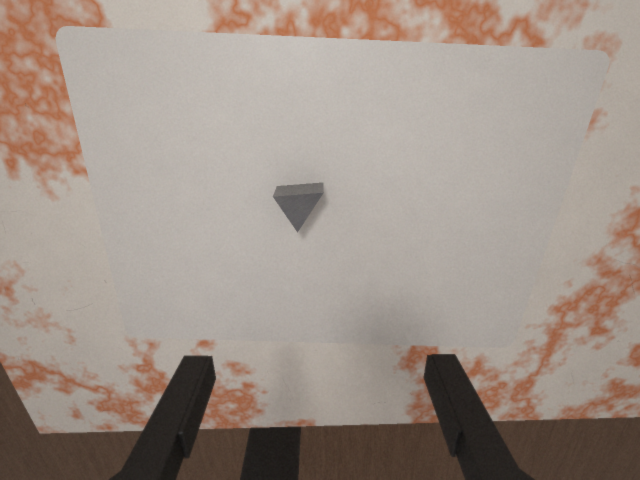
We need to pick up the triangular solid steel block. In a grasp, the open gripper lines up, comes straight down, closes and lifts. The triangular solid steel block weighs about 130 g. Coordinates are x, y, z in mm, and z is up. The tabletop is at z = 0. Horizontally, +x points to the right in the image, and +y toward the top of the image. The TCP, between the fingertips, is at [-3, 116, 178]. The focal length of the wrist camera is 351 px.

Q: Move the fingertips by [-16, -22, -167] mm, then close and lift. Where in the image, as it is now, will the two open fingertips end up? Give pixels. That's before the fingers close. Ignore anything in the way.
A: [252, 236] and [347, 236]

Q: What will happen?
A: The fingers miss it, and close on air.

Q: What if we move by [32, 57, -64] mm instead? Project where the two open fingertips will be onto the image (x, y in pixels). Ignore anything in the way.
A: [302, 175] and [469, 174]

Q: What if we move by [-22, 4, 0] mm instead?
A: [152, 358] and [366, 357]
